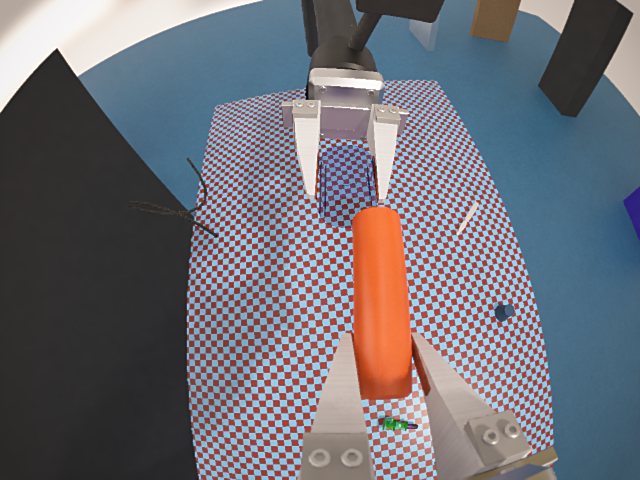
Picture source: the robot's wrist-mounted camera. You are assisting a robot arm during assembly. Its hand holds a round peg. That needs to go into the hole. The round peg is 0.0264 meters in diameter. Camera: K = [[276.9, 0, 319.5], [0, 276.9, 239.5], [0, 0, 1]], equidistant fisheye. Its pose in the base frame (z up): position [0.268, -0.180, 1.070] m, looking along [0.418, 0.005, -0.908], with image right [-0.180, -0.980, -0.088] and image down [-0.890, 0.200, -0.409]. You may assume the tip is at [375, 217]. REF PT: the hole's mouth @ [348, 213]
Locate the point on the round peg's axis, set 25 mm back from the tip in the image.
[379, 260]

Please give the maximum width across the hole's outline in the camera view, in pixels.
48

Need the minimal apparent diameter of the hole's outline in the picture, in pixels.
27

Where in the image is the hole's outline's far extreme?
[350, 225]

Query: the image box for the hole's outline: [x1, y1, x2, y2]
[324, 198, 372, 225]

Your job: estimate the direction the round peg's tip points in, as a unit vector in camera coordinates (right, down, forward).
[0.03, -0.88, 0.47]

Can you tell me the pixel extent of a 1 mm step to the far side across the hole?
1.0

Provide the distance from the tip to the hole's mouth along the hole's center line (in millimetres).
3.3

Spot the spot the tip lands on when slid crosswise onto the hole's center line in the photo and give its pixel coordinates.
[348, 218]

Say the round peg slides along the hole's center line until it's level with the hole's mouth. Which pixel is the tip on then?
[375, 212]

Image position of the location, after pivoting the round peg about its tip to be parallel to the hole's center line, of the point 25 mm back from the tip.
[379, 259]

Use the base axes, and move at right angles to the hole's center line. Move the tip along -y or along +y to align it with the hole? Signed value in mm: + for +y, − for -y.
14.6

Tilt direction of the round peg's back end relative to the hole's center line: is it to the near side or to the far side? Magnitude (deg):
1 degree to the far side

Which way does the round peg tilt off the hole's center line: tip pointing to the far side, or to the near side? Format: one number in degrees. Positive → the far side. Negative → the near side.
-1

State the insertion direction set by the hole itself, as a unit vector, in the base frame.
[0.98, -0.19, -0.08]

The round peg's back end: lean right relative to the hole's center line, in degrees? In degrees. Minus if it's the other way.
-1

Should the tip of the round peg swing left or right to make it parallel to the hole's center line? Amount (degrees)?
1 degree left

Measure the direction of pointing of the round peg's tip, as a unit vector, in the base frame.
[0.98, -0.21, -0.06]

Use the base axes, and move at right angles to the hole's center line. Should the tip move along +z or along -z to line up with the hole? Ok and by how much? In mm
0.2 mm +z
